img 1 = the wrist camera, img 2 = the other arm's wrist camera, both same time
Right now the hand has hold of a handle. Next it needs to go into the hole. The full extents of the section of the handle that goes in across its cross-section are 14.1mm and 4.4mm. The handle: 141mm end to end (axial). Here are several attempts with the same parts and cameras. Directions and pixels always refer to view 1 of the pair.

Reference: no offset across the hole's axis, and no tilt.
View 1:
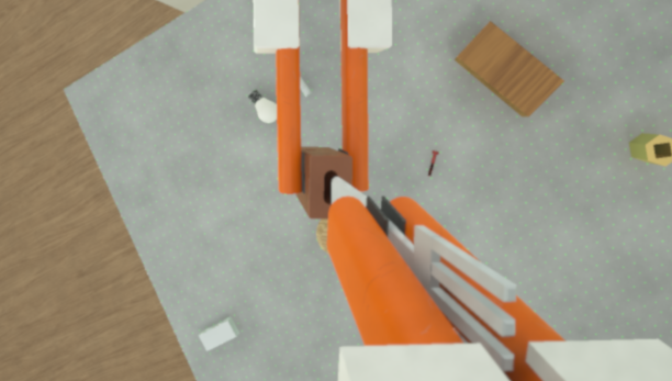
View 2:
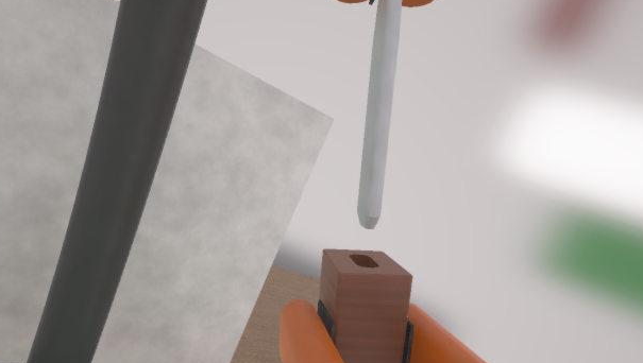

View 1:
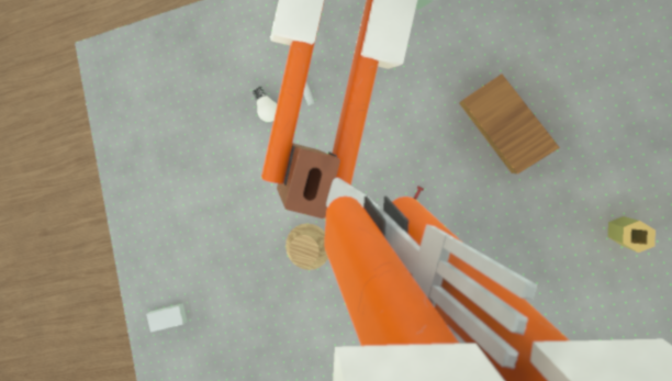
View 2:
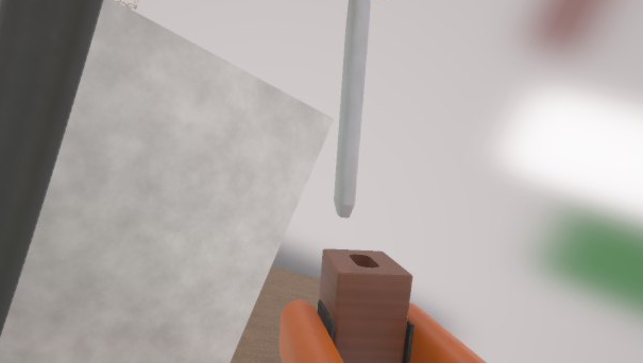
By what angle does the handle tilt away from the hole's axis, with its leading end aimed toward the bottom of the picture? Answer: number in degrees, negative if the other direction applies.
-0.2

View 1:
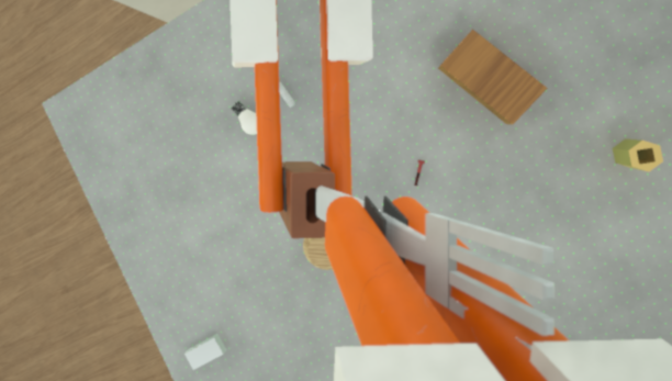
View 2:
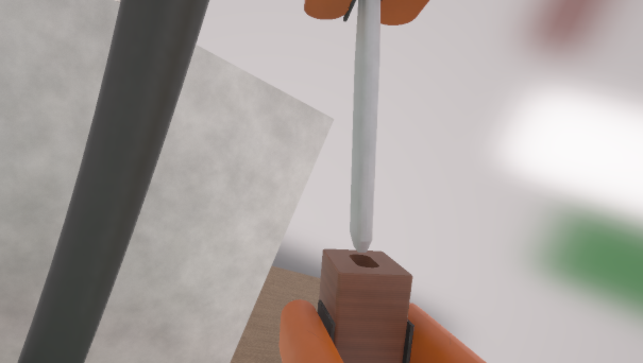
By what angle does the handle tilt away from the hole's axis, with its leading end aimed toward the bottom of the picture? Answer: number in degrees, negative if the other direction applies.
2.8
